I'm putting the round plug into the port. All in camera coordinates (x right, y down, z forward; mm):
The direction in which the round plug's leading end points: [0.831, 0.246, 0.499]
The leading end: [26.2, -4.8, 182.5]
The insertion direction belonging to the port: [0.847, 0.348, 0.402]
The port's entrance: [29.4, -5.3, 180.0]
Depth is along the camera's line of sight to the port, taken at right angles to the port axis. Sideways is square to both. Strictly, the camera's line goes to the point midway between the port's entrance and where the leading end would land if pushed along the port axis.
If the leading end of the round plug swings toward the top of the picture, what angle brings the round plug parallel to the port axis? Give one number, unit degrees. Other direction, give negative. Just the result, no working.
-4
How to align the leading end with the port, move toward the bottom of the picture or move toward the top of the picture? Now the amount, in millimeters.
2.0 mm up
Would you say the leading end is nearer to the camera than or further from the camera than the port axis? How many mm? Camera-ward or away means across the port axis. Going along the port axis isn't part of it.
3.2 mm further
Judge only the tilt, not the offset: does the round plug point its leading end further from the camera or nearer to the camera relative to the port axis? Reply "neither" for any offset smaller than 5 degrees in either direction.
further
